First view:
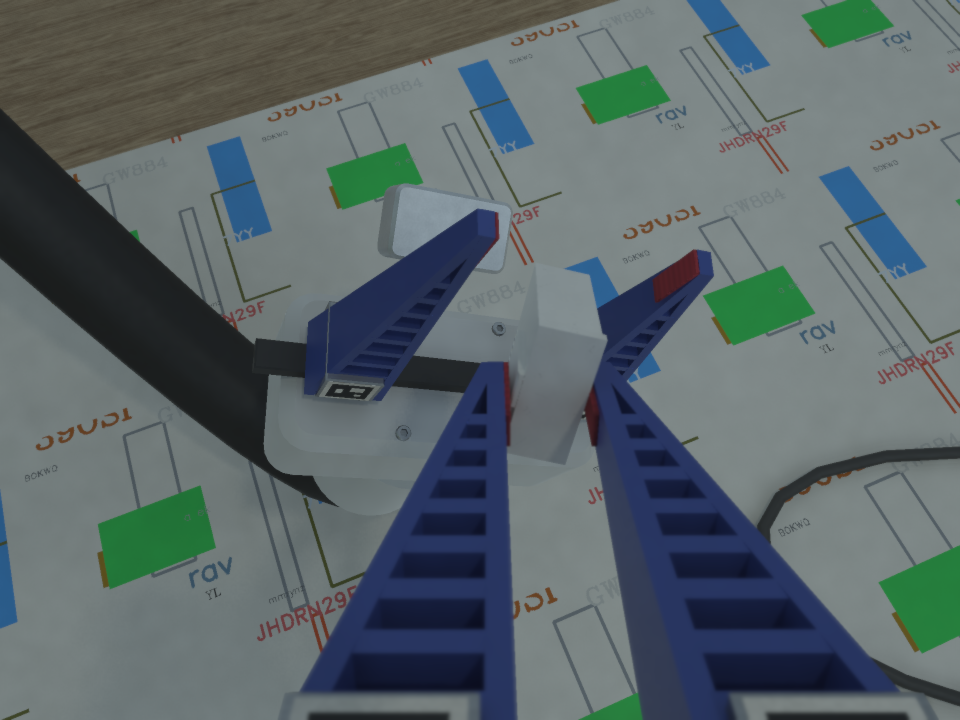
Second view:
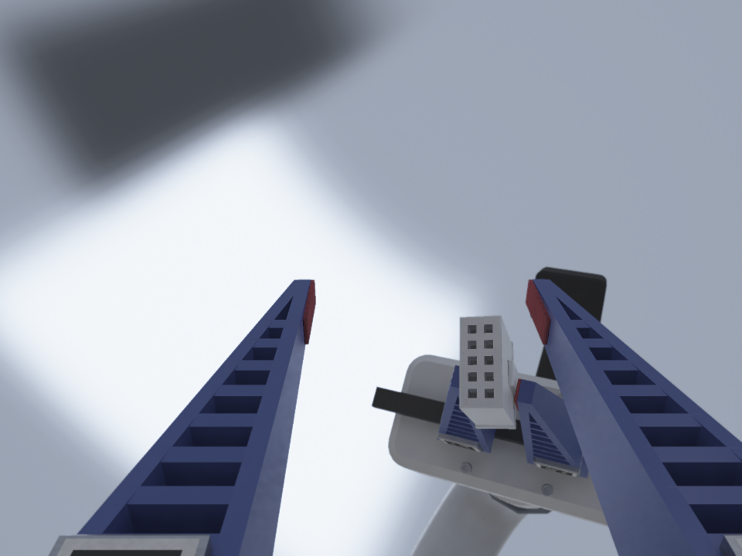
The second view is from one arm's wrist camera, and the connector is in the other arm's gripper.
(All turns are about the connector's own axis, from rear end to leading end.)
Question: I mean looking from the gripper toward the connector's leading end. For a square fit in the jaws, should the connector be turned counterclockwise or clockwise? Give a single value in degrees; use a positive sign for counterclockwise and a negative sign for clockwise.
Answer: 12.9
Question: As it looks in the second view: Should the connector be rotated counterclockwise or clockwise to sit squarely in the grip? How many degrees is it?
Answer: 12.9° clockwise
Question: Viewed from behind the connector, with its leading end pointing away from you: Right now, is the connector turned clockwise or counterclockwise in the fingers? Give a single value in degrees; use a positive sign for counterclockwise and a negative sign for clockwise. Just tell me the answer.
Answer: -12.9
